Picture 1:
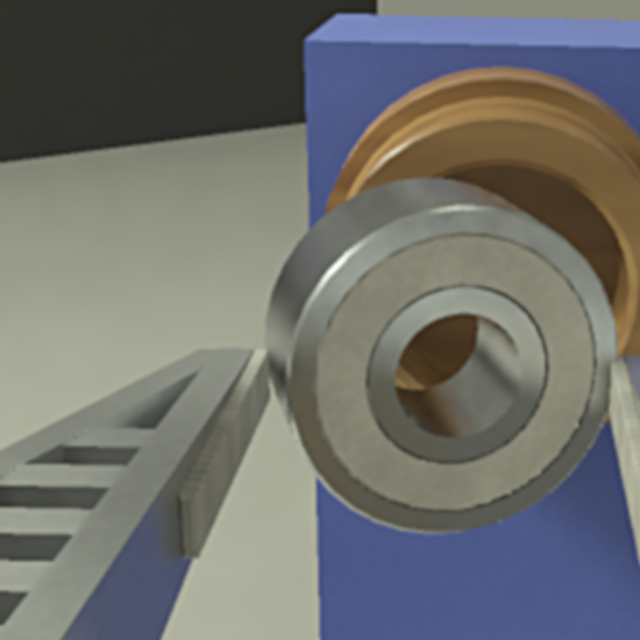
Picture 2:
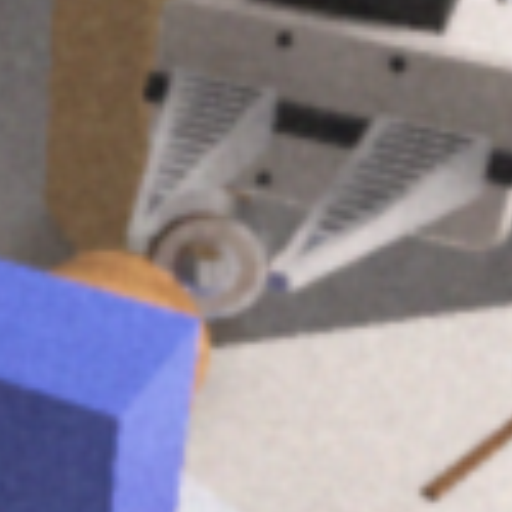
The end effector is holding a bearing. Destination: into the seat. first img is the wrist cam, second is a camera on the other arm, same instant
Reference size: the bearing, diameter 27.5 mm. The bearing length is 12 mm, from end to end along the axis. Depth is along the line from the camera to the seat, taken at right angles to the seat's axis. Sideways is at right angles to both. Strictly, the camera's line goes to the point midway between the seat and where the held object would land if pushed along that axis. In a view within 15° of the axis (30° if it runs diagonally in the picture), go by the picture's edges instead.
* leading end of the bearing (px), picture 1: [421, 332]
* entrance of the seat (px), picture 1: [500, 294]
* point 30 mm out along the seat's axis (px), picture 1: [500, 393]
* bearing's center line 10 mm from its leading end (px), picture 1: [451, 367]
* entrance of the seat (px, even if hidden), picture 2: [122, 335]
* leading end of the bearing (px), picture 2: [205, 267]
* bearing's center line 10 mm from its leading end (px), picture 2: [208, 245]
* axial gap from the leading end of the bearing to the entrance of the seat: 29 mm
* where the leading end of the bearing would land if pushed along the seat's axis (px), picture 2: [155, 324]
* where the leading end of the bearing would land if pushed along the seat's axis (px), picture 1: [436, 248]
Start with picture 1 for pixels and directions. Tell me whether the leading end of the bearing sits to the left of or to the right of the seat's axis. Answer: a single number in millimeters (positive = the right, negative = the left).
-7
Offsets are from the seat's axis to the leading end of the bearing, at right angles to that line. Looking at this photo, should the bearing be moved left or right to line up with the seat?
It should be moved right.
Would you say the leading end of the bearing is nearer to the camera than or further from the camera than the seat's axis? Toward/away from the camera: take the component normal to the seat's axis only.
nearer
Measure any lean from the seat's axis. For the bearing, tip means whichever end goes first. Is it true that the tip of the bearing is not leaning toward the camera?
Yes
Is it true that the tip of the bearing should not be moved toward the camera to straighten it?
No
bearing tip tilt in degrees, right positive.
-17
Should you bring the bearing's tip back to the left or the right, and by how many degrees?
The right, 17°
